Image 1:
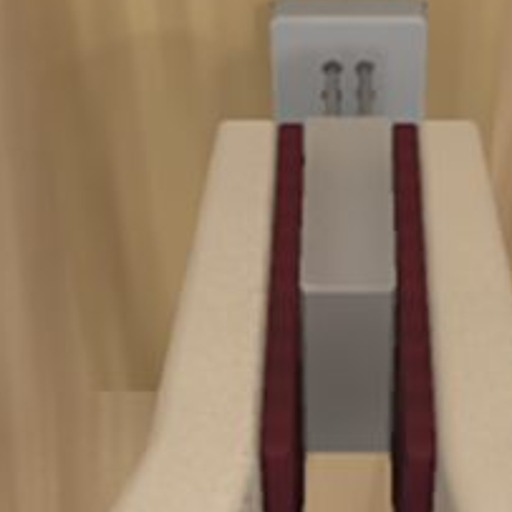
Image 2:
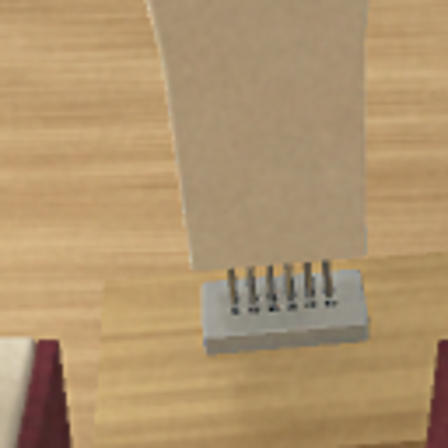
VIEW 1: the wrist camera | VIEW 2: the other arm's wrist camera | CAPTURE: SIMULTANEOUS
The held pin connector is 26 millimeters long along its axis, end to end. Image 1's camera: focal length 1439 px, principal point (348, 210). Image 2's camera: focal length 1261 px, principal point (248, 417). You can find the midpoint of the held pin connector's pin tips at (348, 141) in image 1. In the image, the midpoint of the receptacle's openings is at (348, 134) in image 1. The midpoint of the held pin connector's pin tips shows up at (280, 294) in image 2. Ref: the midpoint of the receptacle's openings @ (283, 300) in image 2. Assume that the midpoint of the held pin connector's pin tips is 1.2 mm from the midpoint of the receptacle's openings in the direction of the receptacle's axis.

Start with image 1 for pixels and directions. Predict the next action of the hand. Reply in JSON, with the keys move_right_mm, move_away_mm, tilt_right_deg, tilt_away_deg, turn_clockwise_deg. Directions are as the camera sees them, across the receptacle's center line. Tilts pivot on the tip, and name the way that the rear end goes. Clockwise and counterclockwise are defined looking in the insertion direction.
{"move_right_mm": 0.0, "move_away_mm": 0.2, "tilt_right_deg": 0, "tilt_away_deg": 0, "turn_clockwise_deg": 0}
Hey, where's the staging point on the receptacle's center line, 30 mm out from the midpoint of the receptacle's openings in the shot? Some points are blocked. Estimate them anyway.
(348, 411)
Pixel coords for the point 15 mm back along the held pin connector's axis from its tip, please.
(348, 266)
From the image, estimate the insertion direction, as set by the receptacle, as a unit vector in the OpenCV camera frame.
[0.00, -0.65, 0.76]
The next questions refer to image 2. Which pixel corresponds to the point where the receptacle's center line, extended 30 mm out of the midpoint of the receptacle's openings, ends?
(268, 103)
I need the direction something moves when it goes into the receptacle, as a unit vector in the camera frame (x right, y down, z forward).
[0.08, 0.72, 0.69]
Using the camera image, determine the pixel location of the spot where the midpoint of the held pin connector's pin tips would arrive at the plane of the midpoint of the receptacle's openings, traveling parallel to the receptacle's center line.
(281, 301)
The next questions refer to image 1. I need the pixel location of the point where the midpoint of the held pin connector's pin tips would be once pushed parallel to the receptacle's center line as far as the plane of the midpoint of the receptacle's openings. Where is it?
(348, 132)
